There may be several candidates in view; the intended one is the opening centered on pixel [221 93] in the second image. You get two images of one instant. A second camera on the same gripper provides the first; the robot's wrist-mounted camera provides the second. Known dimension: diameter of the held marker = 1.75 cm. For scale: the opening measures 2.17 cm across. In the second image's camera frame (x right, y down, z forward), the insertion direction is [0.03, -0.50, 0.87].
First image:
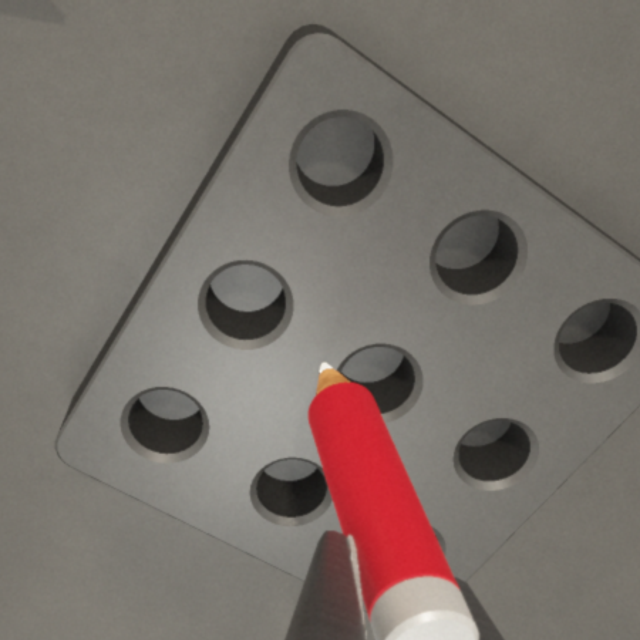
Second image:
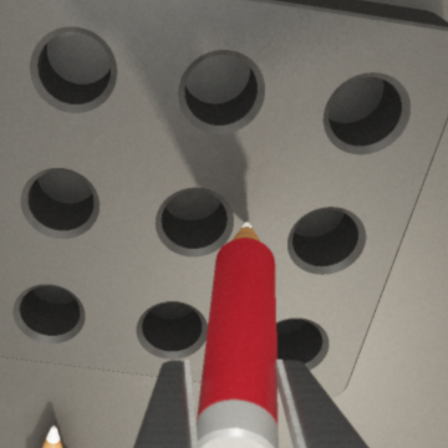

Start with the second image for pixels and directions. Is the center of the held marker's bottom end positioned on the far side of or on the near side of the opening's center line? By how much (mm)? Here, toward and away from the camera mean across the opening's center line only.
Far side, 44.5 mm
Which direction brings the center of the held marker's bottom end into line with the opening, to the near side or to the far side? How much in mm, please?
Near side, 44.5 mm
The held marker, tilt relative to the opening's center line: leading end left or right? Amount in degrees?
Right, 7°
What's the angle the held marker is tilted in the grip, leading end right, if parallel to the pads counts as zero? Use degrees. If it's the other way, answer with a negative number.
+9
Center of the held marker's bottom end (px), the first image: (324, 365)
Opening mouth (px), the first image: (291, 492)
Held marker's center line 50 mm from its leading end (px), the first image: (364, 472)
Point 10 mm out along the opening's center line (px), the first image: (293, 512)
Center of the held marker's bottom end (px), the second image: (247, 224)
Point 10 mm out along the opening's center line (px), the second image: (224, 104)
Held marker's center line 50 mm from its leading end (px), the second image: (242, 314)
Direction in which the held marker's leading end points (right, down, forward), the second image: [0.15, -0.50, 0.85]
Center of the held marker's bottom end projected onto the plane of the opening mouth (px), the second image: (246, 222)
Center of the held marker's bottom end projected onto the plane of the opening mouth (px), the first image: (324, 363)
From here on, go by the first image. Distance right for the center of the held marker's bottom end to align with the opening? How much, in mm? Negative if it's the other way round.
-12.9
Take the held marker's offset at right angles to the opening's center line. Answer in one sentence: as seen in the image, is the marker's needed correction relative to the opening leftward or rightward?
Its needed correction is leftward.
